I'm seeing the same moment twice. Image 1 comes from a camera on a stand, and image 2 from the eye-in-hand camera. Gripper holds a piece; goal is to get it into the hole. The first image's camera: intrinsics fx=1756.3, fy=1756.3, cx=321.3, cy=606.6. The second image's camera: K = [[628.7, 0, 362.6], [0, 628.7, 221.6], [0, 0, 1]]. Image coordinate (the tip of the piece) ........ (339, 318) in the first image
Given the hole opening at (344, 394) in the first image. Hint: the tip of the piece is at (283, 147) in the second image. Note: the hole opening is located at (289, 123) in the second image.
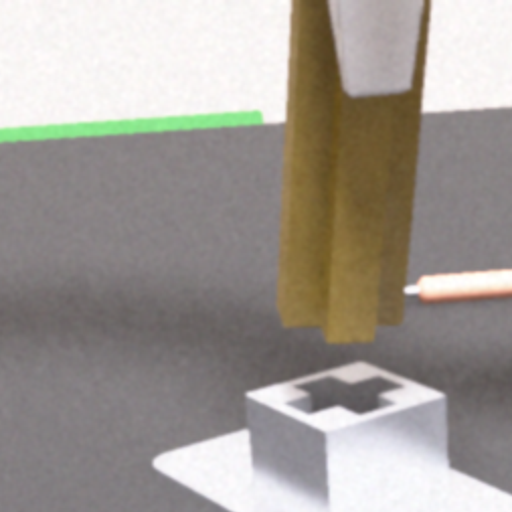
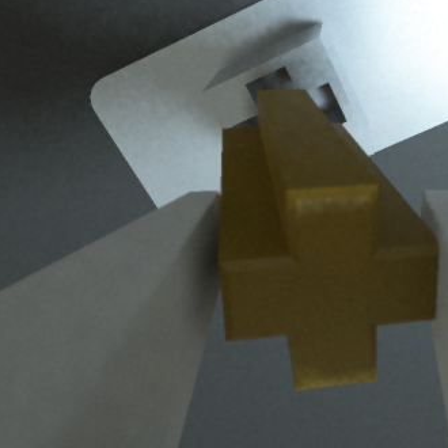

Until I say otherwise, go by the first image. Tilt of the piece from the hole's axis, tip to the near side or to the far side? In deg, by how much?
Far side, 9 degrees
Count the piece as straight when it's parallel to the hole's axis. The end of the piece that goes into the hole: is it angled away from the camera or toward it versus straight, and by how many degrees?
Away from the camera, 9°
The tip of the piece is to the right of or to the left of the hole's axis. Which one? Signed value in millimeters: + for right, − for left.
-0.2
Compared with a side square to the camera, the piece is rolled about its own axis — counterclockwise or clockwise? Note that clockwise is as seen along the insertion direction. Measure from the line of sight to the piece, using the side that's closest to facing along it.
Counterclockwise
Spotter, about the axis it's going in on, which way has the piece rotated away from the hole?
Clockwise
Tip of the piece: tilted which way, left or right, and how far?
7° to the left
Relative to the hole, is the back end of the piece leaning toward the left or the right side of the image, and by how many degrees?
Toward the right side, 7 degrees
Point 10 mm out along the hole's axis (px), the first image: (342, 360)
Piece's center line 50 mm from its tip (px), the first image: (351, 139)
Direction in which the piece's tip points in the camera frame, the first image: [-0.06, 0.82, 0.57]
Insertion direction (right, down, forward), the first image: [0.06, 0.89, 0.44]
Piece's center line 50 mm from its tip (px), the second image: (303, 204)
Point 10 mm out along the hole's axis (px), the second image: (287, 133)
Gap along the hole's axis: 21.9 mm
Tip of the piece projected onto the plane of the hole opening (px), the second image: (289, 124)
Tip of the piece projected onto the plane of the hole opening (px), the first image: (343, 394)
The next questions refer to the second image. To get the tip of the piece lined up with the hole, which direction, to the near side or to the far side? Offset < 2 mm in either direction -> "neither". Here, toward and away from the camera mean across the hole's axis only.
neither
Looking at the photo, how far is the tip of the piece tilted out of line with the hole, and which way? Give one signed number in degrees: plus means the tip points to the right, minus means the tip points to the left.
-8°
